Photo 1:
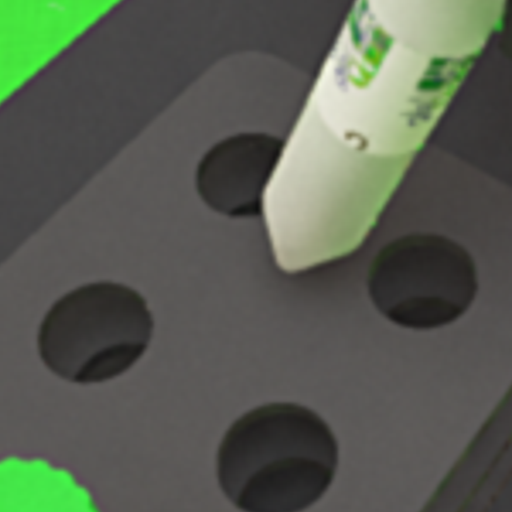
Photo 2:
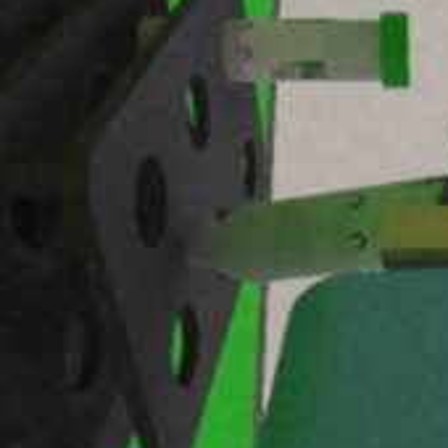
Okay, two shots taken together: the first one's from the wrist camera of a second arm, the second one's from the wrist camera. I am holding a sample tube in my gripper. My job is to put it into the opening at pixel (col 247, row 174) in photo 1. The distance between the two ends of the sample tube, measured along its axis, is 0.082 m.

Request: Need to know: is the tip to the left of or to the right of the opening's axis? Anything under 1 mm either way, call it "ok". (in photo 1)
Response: Right
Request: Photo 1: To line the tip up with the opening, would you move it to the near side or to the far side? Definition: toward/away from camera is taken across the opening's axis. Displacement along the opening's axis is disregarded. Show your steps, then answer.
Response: Photo 1: tip at (289, 260), opening at (247, 174)
Photo 2: tip at (190, 252), opening at (186, 346)
Let g be the gap along the axis, d the offset away from photo 1's camera, and s the offset to the right in photo 1
s ≈ 3.6 mm
In photo 1 it looks -14.6 mm out along the axis: 0.6 g + 0.8 d - 0.01 s = -14.6
In photo 2 it looks 0.0 mm out along the axis: 0.96 g + 0.01 d - 0.28 s = 0.0
Solving: g = 1.2 mm, d = -19.1 mm
Answer: Far side
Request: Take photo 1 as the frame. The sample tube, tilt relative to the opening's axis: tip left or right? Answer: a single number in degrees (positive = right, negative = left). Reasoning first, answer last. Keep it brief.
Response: Tip at (289, 260)
50 mm back along its center line: (398, 61)
If it were straight, that would be at (247, 50)
The difference has a component of 145.7 px right
At about 7.9 px/mm, that's 145.7 / 7.9 = 18.4 mm
Its rear end leans asin(18.4 / 50) = 22° that way, so its tip points left
Answer: -22
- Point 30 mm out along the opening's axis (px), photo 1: (221, 55)
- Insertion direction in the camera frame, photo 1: [0.01, 0.60, 0.80]
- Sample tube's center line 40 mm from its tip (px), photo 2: (367, 228)
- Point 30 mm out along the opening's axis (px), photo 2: (334, 340)
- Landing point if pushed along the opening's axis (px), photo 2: (183, 252)
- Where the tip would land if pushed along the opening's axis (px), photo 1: (290, 264)
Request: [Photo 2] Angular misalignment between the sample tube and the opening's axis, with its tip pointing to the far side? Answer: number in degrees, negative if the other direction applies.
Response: 22
